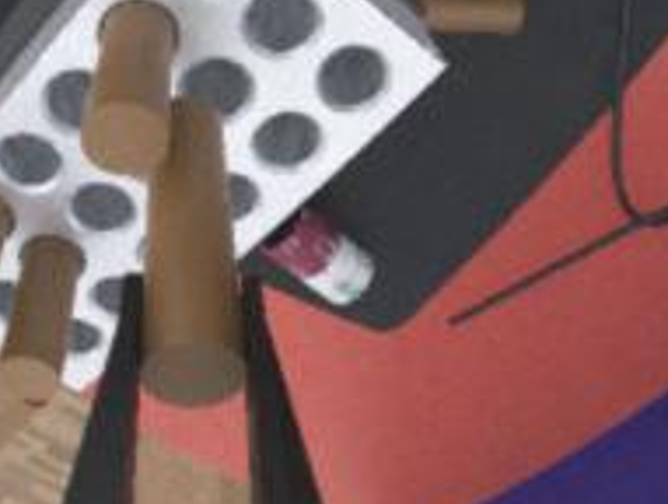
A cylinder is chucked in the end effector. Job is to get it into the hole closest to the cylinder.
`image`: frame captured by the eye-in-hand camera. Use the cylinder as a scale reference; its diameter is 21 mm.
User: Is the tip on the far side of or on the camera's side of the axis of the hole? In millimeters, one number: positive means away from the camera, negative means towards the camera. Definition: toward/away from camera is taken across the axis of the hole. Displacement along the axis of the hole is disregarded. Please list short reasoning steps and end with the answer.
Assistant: Tip at [186, 127], hole at [216, 92]
Gap along the axis ≈ 20.7 mm
Pushed straight in, it lands at [186, 90]
Its miss has a component of 2.3 px towards the camera
Scale that way ≈ 2.82 px/mm
Offset = 2.3 / 2.82 = 0.8 mm
=> -0.8
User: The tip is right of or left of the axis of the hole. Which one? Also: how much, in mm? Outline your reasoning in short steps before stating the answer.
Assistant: Tip at [186, 127], hole at [216, 92]
Gap along the axis ≈ 20.7 mm
Pushed straight in, it lands at [186, 90]
Its miss has a component of 29.7 px left
Scale that way ≈ 3.26 px/mm
Offset = 29.7 / 3.26 = 9.1 mm
=> left, 9.1 mm
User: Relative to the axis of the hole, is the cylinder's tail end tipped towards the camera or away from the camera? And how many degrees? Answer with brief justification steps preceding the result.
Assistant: If it were straight, the cylinder would be seen about 33° from end-on
It's seen about 33° from end-on
Its tail end leans 33 - 33 = 0°
=> 0 degrees
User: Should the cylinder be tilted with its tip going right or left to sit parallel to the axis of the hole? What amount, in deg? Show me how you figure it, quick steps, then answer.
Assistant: Tip at [186, 127]
50 mm back along its center line: [189, 242]
If it were straight, that would be at [184, 242]
The difference has a component of 4.9 px right
At about 4.32 px/mm, that's 4.9 / 4.32 = 1.1 mm
Its tail end leans asin(1.1 / 50) = 1° that way, so its tip points left
=> right, 1 degree
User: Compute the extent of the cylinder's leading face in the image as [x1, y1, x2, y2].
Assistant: [149, 95, 222, 157]
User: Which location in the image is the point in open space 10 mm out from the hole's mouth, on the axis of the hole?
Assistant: [217, 109]
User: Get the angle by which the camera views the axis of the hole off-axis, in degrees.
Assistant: 30 degrees
